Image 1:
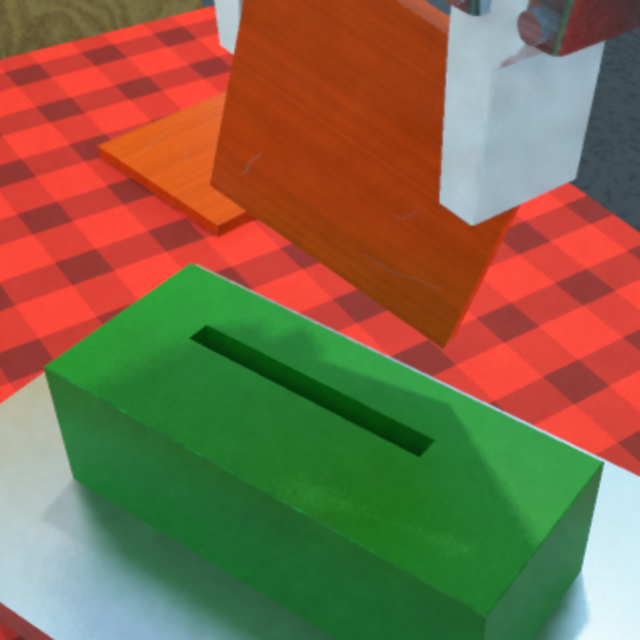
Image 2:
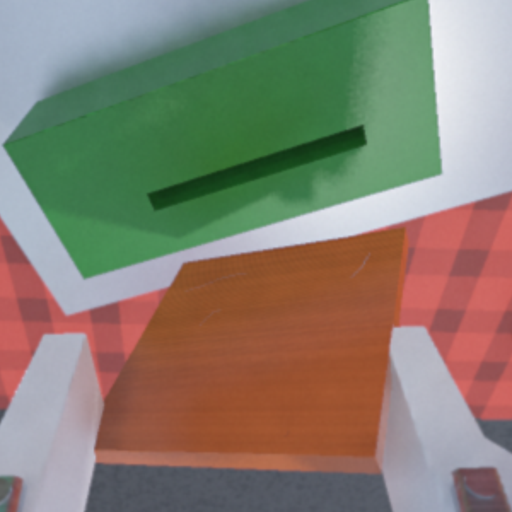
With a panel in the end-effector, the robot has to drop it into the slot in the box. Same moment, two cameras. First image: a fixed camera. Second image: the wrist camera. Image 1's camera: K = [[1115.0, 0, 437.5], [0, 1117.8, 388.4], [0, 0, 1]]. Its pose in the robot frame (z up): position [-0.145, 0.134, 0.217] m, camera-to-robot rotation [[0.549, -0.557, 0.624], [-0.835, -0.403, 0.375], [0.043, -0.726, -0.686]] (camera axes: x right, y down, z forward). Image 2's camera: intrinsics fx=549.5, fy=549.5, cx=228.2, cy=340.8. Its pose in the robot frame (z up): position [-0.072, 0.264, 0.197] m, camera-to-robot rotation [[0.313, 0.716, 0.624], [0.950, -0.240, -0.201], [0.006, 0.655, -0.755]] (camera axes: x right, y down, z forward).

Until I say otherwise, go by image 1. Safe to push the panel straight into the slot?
Not yet. Swing the panel's rear end 13° left and 12° away from the camera, pivoting on its leading end. Turn it 3° clockwise, as seen from its rear end. Move the panel 6.2 mm left and 13.6 mm toward the camera. Then guide it straight in.

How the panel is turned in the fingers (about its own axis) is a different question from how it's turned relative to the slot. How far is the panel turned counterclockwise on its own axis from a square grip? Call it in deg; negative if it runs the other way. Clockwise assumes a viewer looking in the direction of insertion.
21

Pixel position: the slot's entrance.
(307, 387)

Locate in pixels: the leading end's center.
(330, 261)

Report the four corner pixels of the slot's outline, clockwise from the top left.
(188, 338), (206, 324), (435, 440), (419, 457)

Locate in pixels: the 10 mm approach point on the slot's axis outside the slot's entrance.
(305, 353)

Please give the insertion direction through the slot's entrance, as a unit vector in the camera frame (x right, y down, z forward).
[-0.04, 0.73, 0.69]

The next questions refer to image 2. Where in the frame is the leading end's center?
(286, 252)

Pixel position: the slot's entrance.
(253, 170)

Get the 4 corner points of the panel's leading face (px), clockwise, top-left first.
(183, 261), (405, 226), (408, 242), (189, 274)

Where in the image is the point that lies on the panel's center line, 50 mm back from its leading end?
(233, 393)

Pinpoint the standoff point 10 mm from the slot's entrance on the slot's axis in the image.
(255, 185)

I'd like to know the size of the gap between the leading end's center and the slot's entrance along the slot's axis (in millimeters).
24.0 mm

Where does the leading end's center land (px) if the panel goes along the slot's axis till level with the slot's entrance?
(279, 210)

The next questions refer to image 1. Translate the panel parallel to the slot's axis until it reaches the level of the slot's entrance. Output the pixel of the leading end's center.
(333, 345)
